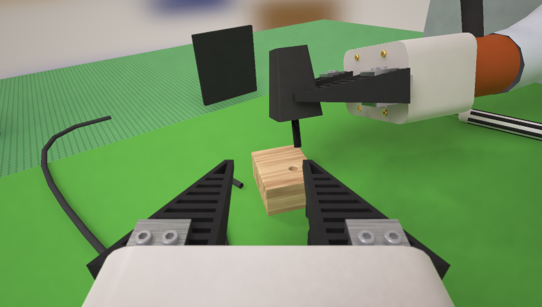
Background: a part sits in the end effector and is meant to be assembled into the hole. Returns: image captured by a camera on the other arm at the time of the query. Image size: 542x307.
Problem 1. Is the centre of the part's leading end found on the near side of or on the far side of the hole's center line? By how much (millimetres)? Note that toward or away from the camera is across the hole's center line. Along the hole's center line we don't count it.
3.4 mm to the far side
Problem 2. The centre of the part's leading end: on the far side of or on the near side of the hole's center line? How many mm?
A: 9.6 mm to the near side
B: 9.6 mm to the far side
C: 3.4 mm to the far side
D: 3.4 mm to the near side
C
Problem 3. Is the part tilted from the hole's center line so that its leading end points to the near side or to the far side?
near side
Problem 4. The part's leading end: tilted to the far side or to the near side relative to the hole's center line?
near side
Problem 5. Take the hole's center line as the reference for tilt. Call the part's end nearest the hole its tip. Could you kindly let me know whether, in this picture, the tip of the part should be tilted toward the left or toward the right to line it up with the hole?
The tip should be tilted toward the left.
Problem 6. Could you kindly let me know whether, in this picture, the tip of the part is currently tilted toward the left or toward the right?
The tip is tilted toward the right.
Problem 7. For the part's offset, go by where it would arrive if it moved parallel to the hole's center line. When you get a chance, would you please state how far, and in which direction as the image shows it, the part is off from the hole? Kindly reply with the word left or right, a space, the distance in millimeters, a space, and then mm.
right 3.2 mm
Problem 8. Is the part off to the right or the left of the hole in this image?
The right
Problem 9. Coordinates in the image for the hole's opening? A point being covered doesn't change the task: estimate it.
(293, 168)
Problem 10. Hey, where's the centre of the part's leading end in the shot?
(297, 146)
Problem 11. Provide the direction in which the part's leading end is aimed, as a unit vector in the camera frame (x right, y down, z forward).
[0.13, 0.96, 0.27]
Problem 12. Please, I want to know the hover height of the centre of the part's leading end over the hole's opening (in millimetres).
16.8
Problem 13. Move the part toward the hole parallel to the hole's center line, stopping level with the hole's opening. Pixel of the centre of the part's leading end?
(297, 165)
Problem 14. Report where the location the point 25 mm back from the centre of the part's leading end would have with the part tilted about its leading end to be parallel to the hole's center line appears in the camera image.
(297, 115)
